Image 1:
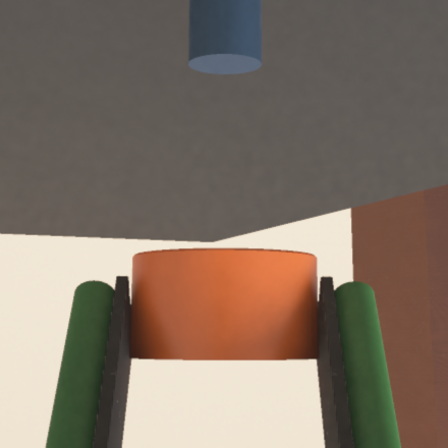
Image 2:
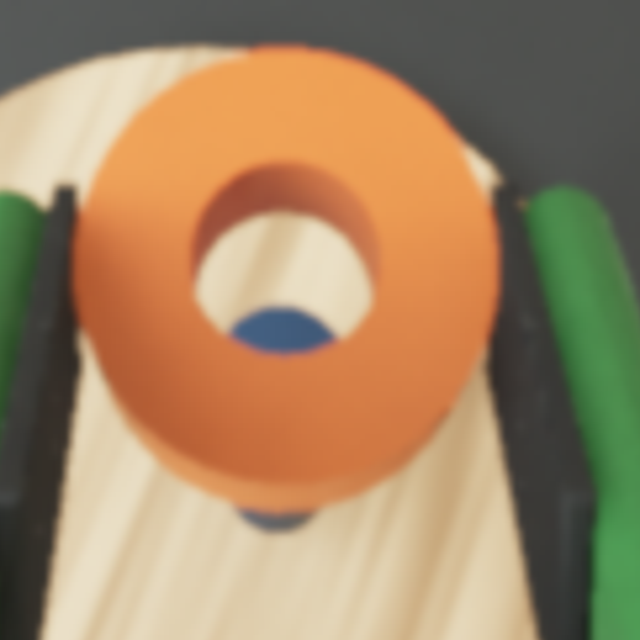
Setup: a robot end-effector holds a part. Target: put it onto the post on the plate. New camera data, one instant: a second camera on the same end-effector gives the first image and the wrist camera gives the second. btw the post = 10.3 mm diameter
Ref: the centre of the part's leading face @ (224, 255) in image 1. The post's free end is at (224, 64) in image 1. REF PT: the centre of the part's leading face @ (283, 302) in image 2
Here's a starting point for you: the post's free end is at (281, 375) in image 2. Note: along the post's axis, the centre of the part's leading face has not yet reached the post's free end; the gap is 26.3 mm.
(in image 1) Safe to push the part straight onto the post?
Yes. It's lined up and straight, so guide it straight on.
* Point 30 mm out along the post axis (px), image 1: (224, 284)
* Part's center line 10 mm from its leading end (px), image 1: (224, 334)
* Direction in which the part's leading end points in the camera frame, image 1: [0.00, -0.96, 0.28]
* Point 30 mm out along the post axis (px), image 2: (285, 290)
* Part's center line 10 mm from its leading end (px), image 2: (284, 267)
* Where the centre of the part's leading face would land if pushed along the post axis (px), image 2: (280, 375)
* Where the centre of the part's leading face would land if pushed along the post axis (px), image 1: (225, 64)
